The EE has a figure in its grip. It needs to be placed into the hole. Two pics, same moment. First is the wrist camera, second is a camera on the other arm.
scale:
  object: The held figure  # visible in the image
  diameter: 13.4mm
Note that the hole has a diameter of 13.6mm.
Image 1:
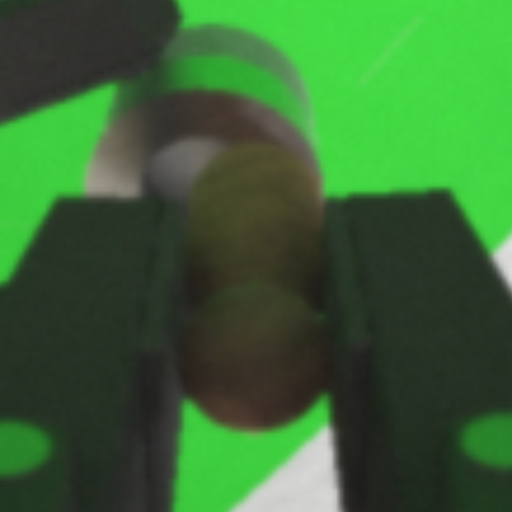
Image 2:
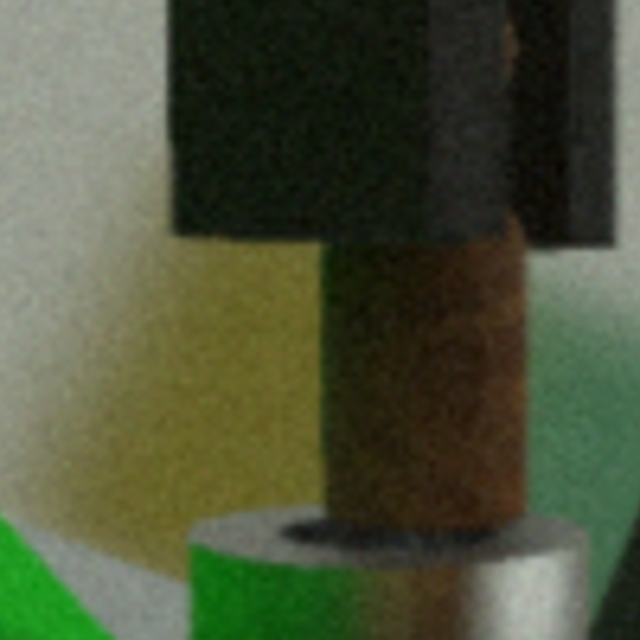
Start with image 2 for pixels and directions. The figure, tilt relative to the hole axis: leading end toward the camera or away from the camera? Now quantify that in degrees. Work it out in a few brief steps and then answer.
If it were straight, the figure would be seen about 81° from end-on
It's seen about 81° from end-on
Its tail end leans 81 - 81 = 0°
Answer: 0°
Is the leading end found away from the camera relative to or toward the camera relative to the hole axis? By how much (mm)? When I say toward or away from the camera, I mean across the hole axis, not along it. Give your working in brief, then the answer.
Image 2: leading end at [425, 517], hole at [388, 532]
Image 1: leading end at [256, 199], hole at [204, 197]
Let g be the gap along the axis, d the offset away from image 2's camera, and s the offset to the right in image 2
s ≈ 2.4 mm
In image 2 it looks 1.0 mm out along the axis: 0.99 g + 0.16 d = 1.0
In image 1 it looks 5.2 mm across the axis (right is positive): 0.86 d + 0.51 s = 5.2
Solving: g = 0.3 mm, d = 4.6 mm
Answer: away, 4.6 mm
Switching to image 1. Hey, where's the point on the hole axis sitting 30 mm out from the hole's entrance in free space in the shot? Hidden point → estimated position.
[189, 353]
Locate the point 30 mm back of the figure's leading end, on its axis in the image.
[254, 356]
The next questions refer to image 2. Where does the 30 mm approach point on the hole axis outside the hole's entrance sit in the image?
[388, 49]
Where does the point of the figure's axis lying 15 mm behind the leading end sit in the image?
[424, 287]
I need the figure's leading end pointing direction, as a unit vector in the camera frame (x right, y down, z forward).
[0.00, 0.99, -0.15]
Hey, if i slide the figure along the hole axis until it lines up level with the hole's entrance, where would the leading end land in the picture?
[425, 520]
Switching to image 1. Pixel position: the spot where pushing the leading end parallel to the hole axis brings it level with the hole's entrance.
[256, 198]
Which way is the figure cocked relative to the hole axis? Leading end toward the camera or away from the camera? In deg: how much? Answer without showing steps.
0°
